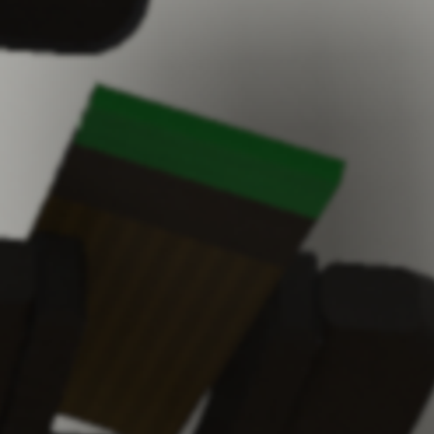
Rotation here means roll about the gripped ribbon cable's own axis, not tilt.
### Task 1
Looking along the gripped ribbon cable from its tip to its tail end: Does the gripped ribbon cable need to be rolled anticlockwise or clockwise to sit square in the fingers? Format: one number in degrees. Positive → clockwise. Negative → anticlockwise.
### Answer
-14
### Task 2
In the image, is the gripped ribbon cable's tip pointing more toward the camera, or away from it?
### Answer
Toward
